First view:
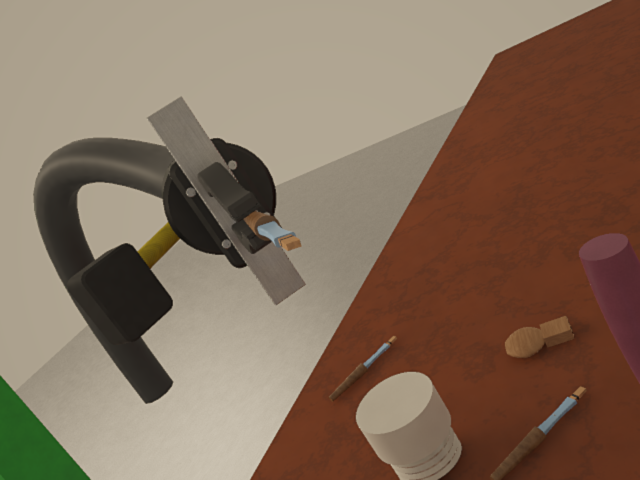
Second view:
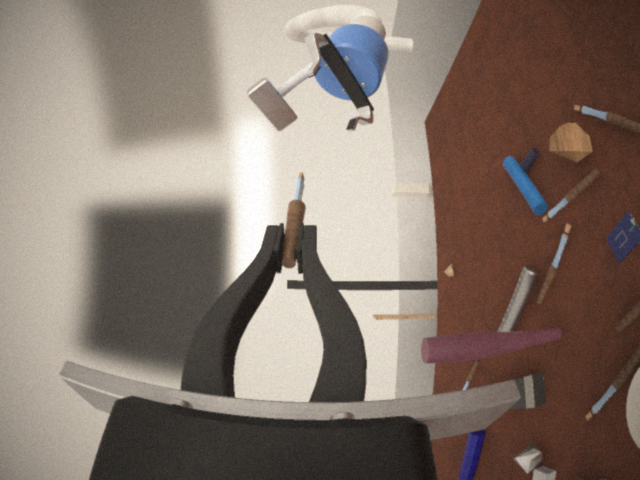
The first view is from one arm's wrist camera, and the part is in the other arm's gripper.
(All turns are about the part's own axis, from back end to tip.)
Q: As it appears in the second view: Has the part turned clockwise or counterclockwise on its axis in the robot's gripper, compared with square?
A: counterclockwise

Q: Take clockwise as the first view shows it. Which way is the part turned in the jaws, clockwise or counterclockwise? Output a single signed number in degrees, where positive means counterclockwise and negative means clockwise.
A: -16

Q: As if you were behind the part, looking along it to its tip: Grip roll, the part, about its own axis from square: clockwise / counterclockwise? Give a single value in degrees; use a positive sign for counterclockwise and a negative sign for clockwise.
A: 16
